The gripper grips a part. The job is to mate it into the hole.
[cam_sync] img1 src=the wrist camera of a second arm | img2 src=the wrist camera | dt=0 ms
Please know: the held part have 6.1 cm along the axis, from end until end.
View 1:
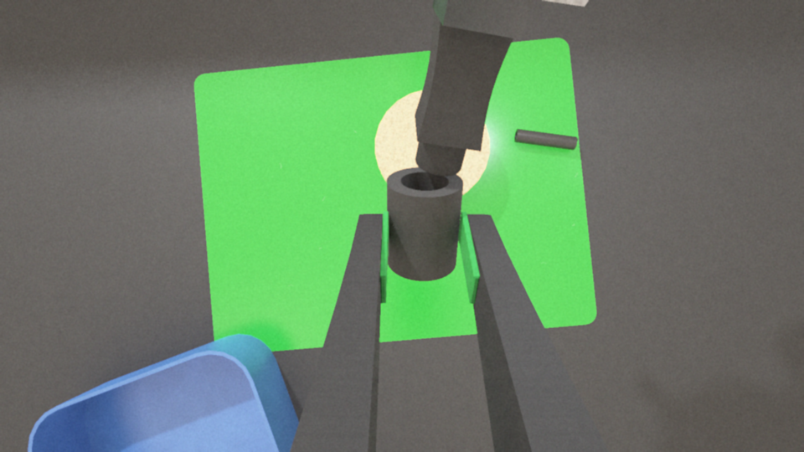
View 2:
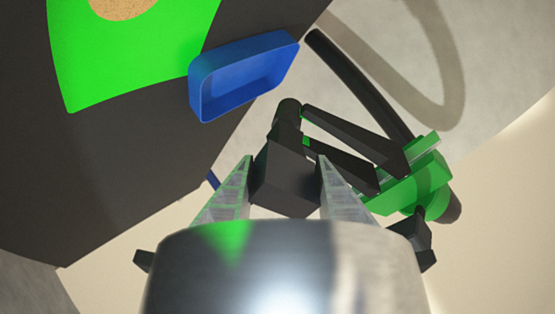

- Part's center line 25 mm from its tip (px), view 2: (284, 151)
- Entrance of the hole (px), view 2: (285, 128)
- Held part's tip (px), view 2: (284, 126)
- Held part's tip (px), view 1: (437, 165)
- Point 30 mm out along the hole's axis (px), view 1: (429, 50)
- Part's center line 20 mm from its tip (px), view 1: (456, 84)
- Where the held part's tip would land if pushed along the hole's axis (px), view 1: (437, 177)
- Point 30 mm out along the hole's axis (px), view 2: (277, 160)
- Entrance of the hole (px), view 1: (424, 180)
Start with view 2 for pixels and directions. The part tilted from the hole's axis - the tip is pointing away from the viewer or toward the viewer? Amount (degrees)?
6 deg away
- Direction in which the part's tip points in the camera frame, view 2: [0.00, -0.65, 0.76]
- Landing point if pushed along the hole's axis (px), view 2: (285, 123)
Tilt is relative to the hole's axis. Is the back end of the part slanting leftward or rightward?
It slants rightward.
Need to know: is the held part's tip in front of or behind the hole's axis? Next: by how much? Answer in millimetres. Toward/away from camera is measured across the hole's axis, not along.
4 mm in front
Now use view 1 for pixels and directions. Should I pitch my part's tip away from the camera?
No.
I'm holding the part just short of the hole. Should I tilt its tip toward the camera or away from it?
Toward the camera.
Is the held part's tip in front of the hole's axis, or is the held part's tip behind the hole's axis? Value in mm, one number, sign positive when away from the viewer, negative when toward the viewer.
2
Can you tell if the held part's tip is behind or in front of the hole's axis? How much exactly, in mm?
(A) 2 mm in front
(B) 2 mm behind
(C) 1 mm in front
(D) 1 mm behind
B
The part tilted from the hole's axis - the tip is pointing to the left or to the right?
Left
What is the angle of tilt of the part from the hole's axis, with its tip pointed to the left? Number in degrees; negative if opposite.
9
